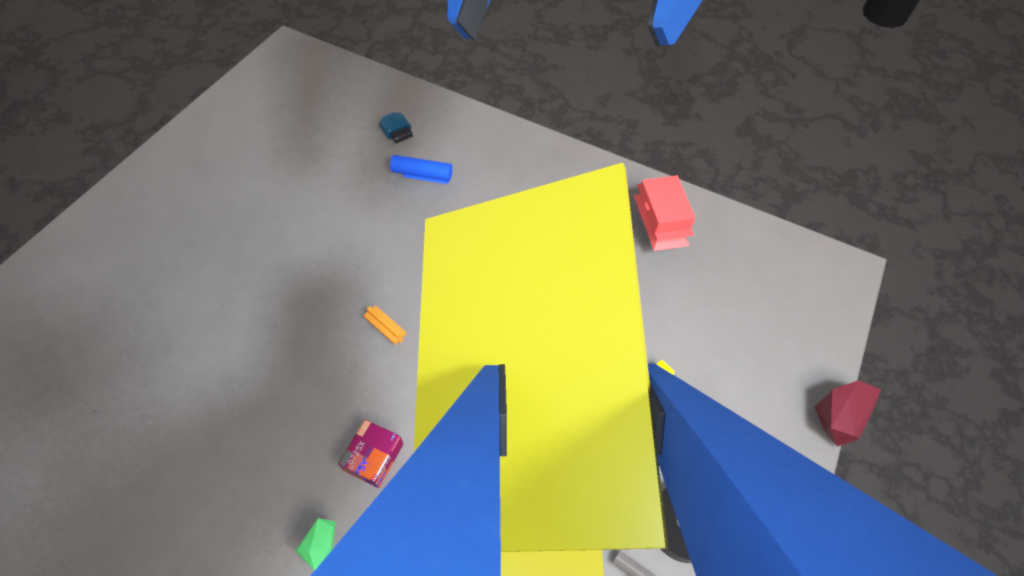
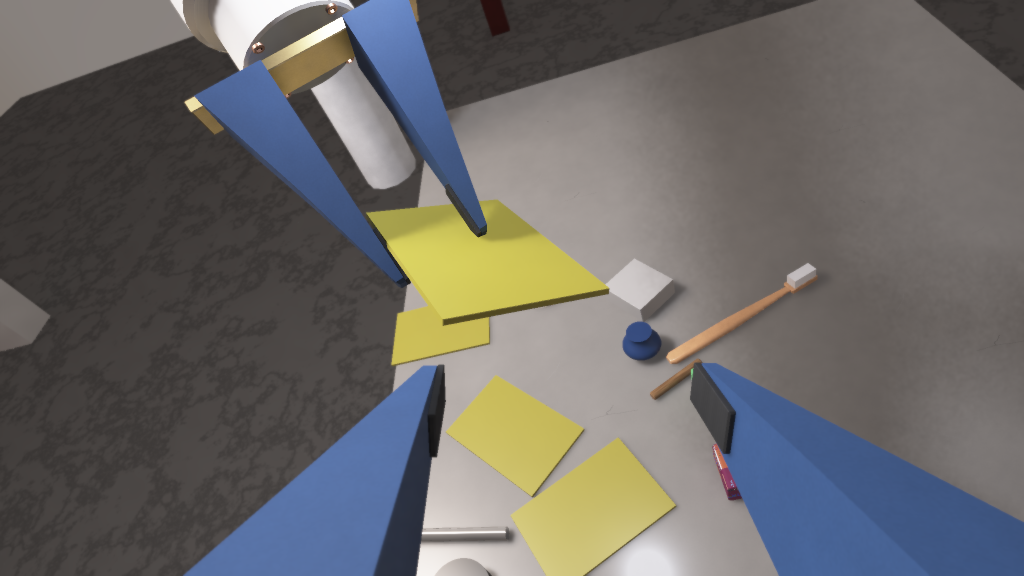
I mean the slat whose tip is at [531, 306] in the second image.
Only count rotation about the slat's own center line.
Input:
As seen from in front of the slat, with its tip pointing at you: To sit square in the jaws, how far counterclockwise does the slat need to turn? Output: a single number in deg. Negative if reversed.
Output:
27
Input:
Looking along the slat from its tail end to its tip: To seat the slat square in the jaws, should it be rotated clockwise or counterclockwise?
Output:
clockwise
